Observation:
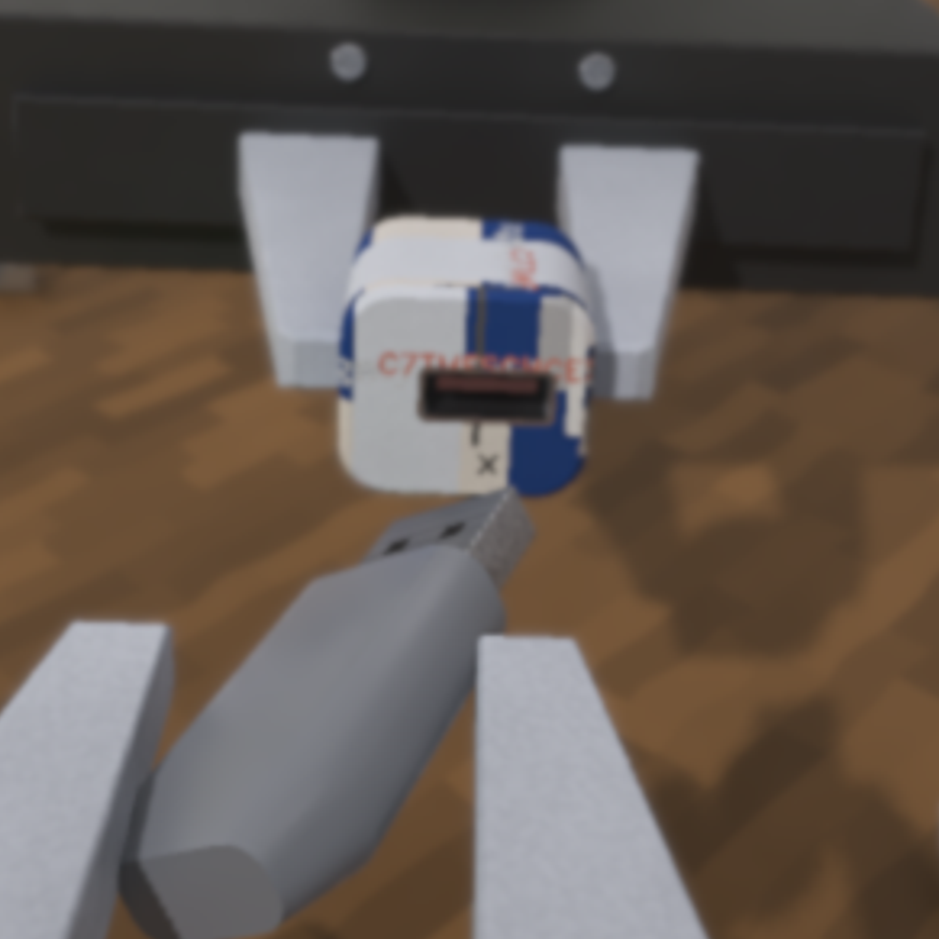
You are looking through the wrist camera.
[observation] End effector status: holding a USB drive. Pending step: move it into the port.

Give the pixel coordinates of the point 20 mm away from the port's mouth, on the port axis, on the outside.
[488, 510]
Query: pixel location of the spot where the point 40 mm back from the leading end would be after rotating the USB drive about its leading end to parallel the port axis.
[458, 931]
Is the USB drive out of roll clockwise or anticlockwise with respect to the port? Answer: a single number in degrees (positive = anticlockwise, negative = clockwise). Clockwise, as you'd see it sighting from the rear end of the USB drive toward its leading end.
30
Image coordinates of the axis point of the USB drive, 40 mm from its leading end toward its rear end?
[205, 885]
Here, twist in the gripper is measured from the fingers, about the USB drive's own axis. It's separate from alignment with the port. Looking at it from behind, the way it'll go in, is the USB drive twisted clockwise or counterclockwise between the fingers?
counterclockwise
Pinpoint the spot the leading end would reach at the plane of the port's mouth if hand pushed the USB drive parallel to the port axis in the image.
[466, 377]
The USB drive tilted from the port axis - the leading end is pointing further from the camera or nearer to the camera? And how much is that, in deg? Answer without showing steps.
further, 1°
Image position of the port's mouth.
[486, 396]
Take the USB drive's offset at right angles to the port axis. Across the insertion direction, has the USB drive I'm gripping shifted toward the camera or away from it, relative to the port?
It has shifted toward the camera.
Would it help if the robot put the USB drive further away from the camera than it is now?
Yes
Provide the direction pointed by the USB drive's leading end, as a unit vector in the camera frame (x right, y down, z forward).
[0.36, -0.26, 0.90]
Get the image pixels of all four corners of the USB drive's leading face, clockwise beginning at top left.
[392, 519], [514, 483], [539, 533], [416, 567]
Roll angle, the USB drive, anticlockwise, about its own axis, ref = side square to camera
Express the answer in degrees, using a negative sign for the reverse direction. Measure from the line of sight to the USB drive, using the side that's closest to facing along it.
-31
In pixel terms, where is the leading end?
[464, 526]
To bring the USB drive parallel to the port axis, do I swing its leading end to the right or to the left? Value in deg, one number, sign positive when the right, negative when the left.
-21
